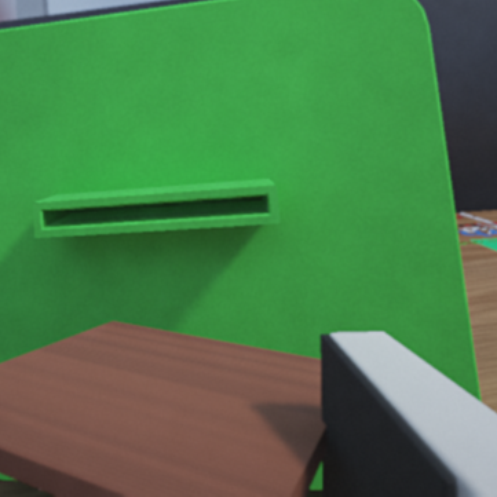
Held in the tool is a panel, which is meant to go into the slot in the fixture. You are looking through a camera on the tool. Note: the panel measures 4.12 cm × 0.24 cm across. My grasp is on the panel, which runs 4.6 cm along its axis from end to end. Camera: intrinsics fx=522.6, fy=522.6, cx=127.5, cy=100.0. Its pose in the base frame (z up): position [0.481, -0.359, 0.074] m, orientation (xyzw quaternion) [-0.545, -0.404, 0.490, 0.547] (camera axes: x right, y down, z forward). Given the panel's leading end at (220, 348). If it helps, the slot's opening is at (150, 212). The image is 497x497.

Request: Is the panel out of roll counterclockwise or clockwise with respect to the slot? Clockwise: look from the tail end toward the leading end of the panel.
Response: Clockwise

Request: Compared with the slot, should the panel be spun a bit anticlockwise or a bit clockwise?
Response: anticlockwise

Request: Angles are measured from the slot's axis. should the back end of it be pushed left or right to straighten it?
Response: right

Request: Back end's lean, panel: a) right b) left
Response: b

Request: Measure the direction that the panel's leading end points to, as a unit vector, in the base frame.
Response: [-0.74, 0.65, -0.14]

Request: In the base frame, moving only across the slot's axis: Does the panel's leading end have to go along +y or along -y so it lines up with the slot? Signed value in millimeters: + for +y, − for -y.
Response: -9.7

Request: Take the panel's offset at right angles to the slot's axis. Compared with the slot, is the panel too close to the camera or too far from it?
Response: Too far

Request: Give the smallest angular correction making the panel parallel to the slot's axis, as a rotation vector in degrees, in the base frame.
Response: [3, 7, 19]

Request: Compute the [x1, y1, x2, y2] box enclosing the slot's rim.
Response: [41, 195, 269, 228]

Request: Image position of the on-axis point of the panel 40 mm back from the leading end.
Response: (74, 447)

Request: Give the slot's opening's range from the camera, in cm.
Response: 9.8 cm

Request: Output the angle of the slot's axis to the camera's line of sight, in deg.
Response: 12°

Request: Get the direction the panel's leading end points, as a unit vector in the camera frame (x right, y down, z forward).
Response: [0.51, 0.16, 0.85]

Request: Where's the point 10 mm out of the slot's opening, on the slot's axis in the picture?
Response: (141, 221)

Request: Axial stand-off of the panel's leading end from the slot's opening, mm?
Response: Hard to tell from nearly end-on: about 2 to 13 mm. A look from the side would settle it.

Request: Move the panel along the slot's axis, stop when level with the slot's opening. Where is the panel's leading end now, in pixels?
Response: (220, 331)

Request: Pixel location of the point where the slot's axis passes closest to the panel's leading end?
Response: (144, 218)
